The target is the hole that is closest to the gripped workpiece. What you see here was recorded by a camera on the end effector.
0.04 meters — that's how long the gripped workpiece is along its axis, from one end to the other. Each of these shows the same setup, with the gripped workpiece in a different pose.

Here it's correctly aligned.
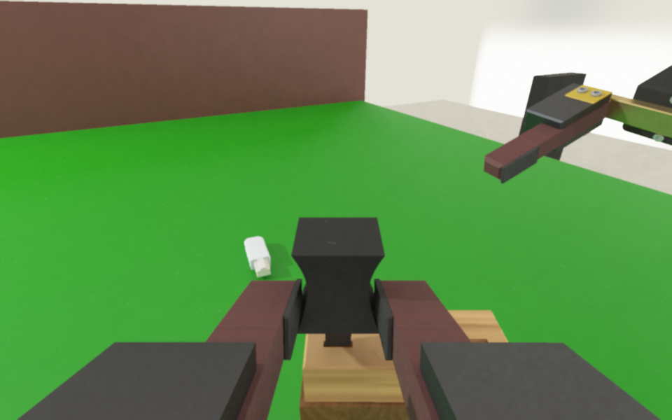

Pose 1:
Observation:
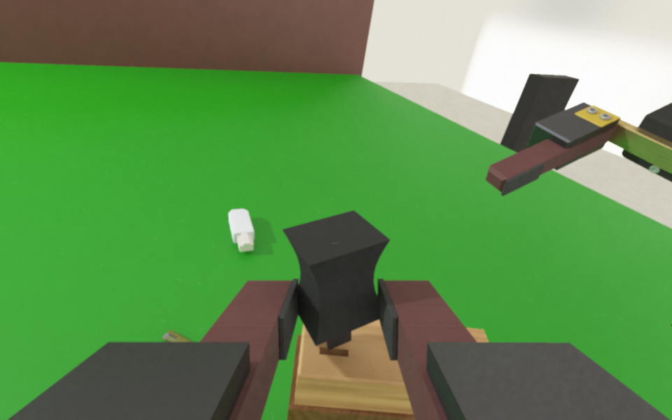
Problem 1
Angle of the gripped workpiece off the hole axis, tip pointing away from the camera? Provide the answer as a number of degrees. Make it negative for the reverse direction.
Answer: -3

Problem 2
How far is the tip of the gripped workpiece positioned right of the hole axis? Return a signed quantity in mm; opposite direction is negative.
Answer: 1.0

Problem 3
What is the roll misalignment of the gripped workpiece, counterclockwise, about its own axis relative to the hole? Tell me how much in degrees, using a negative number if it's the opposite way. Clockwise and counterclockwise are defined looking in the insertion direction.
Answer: 27
